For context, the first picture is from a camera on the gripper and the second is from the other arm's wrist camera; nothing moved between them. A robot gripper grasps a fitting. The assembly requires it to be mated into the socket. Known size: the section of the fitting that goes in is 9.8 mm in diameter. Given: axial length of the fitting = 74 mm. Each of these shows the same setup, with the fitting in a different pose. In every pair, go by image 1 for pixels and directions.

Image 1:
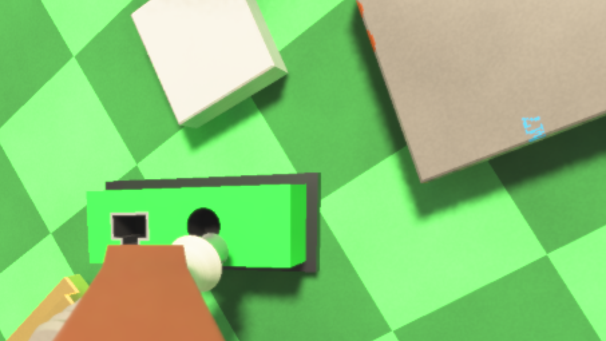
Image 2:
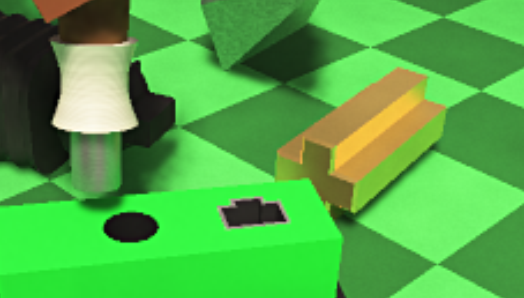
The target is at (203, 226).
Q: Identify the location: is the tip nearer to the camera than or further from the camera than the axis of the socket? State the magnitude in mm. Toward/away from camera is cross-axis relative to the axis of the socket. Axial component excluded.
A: 5 mm nearer

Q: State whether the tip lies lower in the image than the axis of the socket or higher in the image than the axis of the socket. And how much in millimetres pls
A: 7 mm lower

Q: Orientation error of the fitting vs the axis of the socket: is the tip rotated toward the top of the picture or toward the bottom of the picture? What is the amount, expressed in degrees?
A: 13° up

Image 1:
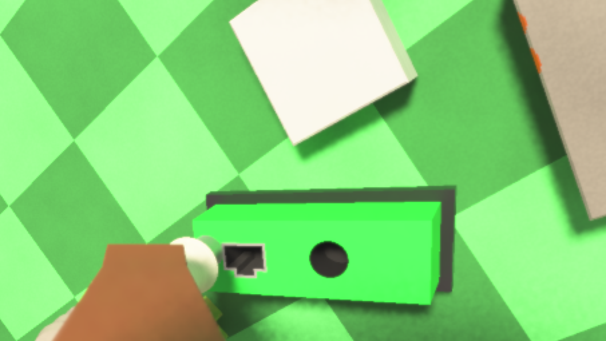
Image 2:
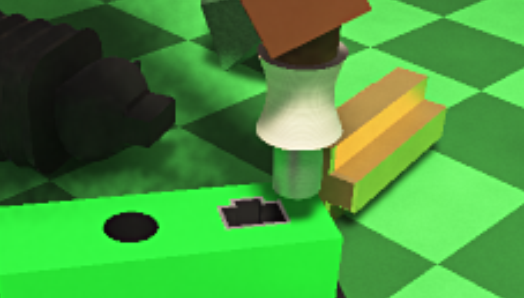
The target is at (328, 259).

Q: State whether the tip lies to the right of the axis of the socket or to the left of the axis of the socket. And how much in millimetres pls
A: 33 mm left

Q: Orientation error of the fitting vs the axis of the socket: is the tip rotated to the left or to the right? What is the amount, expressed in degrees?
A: 2° left
